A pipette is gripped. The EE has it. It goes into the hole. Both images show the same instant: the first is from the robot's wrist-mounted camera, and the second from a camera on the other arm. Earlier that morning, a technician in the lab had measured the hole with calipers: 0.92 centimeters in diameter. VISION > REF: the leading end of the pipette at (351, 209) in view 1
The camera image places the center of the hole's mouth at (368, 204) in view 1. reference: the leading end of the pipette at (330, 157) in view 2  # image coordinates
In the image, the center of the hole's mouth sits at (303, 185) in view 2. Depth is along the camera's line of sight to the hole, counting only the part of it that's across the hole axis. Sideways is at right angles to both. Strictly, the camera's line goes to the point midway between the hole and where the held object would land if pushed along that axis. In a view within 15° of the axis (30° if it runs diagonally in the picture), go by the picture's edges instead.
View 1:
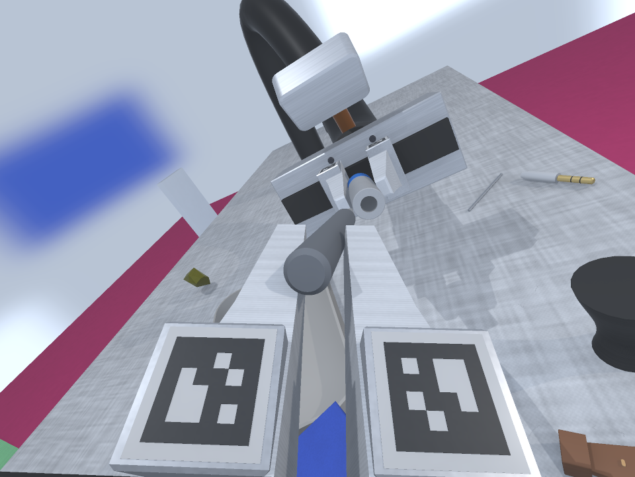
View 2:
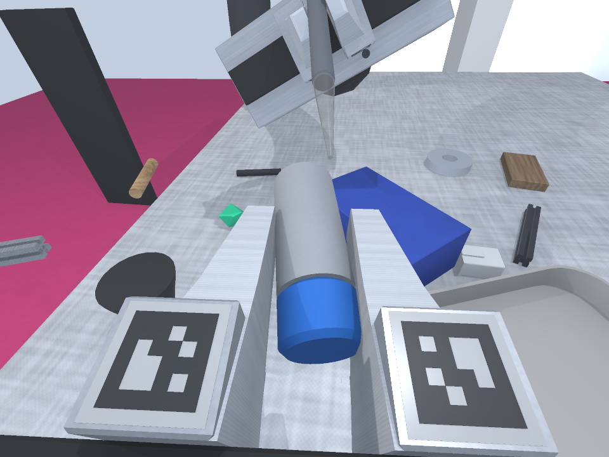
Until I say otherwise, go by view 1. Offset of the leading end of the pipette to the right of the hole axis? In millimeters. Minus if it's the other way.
-10
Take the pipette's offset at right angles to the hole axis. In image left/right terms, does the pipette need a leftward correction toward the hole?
No
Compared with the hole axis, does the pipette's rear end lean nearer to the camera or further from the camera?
nearer
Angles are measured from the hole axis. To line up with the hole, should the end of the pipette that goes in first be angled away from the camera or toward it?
toward
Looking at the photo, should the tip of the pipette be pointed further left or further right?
It should be pointed further left.
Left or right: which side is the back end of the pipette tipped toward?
Left
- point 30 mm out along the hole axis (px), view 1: (377, 221)
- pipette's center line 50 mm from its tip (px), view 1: (341, 223)
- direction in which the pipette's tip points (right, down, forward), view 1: [0.18, -0.19, 0.96]
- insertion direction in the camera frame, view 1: [0.03, -0.37, 0.93]
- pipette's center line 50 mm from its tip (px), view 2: (321, 60)
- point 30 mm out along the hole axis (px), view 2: (296, 132)
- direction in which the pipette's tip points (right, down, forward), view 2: [0.03, 0.89, -0.46]
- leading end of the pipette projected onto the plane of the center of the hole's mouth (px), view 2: (334, 173)
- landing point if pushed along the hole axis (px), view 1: (350, 205)
